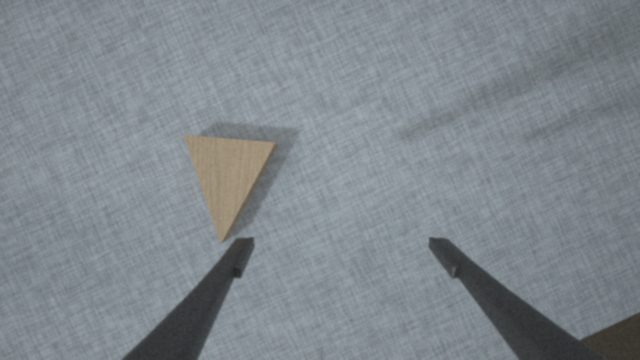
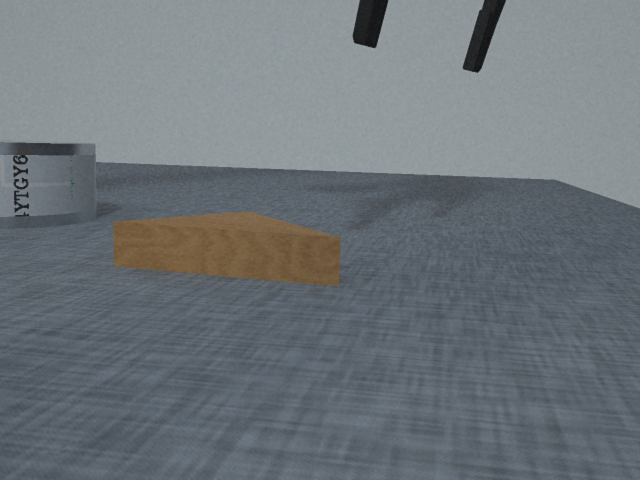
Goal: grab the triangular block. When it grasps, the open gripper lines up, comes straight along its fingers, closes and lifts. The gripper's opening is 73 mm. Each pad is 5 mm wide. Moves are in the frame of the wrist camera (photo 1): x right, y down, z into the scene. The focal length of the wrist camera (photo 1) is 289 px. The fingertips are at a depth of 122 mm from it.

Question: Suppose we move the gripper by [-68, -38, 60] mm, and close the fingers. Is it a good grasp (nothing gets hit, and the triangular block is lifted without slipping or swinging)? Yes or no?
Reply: Yes
